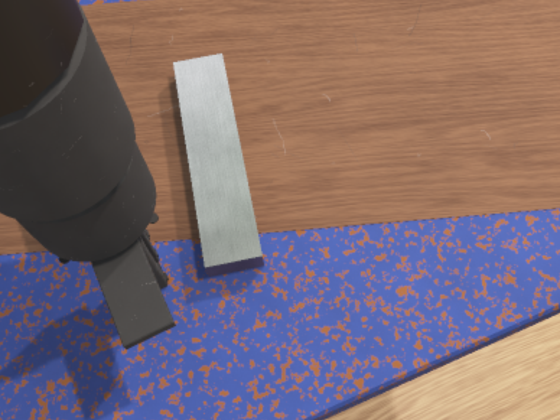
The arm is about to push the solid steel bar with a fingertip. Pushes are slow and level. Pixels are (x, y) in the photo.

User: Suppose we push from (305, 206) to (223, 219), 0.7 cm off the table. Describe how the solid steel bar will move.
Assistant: It slides, and turns clockwise by about 20° (seen from above).
